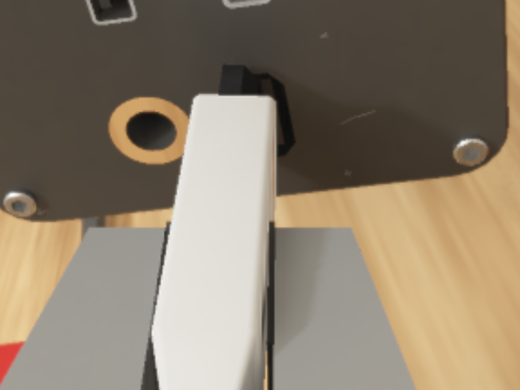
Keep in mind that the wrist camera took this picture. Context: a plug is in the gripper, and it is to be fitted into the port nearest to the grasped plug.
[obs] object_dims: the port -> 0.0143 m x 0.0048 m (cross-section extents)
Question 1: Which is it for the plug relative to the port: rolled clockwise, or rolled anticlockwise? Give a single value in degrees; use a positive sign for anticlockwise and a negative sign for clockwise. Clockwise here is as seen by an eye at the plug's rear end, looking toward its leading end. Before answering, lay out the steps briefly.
Across its leading end, its midline runs from x=225, y=106 to x=259, y=107
Matched to the port, that would run from x=225, y=108 to x=258, y=105
So it's rolled about 10° clockwise
Final answer: -10
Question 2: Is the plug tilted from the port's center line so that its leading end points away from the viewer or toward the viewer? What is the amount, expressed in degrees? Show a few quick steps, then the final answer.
Leading end at x=242, y=107
30 mm back along its center line: x=222, y=276
If it were straight, that would be at x=228, y=272
The difference has a component of 5.4 px away from the viewer
At about 6.42 px/mm, that's 5.4 / 6.42 = 0.8 mm
Its rear end leans asin(0.8 / 30) = 2° that way, so its leading end points toward the viewer
Final answer: 2 degrees toward
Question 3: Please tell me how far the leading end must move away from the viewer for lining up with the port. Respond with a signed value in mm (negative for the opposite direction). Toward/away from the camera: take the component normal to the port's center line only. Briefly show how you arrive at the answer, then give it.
Leading end at x=242, y=107, port at x=272, y=116
Gap along the axis ≈ 1.9 mm
Pushed straight in, it lands at x=242, y=98
Its miss has a component of 15.6 px toward the viewer
Scale that way ≈ 5.97 px/mm
Offset = 15.6 / 5.97 = 2.6 mm
Final answer: 2.6
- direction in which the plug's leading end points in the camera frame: [0.04, -0.65, 0.76]
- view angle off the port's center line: 37 degrees
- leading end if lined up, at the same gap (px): x=272, y=124
